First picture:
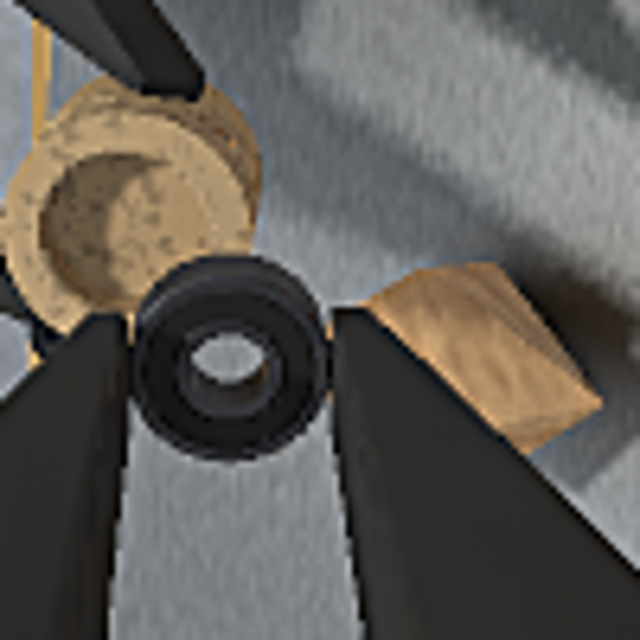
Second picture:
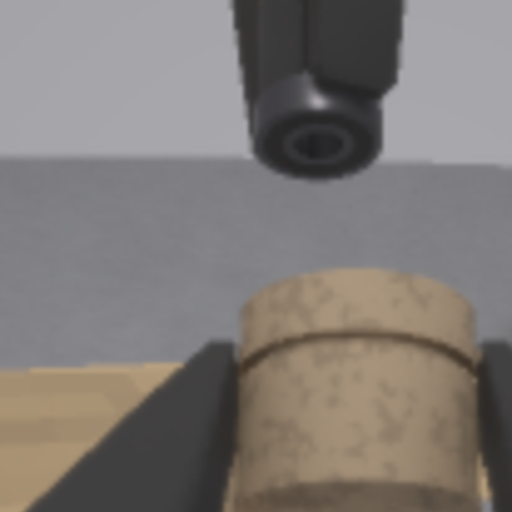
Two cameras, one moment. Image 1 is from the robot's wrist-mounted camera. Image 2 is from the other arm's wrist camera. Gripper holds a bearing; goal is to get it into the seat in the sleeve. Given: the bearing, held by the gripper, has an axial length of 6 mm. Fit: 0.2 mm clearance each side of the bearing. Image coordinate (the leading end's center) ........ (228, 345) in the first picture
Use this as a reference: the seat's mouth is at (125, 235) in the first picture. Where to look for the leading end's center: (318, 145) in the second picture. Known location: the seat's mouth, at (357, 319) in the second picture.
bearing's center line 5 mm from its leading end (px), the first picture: (229, 368)
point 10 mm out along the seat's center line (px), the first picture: (112, 267)
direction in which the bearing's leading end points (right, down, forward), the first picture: [-0.02, -0.36, 0.93]
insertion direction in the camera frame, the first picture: [0.05, -0.36, 0.93]
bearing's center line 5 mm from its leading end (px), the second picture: (318, 114)
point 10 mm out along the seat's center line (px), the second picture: (357, 238)
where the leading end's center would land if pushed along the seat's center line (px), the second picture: (315, 358)
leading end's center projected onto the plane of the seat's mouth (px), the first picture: (248, 237)
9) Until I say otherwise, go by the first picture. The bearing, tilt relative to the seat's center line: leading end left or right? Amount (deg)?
left, 4 degrees
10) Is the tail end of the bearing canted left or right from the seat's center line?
right
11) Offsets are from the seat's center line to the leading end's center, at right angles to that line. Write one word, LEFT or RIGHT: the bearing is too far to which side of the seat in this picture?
RIGHT
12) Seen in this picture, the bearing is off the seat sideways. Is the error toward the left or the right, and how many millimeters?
Toward the right, 12.0 mm
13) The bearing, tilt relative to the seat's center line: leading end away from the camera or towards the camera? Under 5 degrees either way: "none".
none
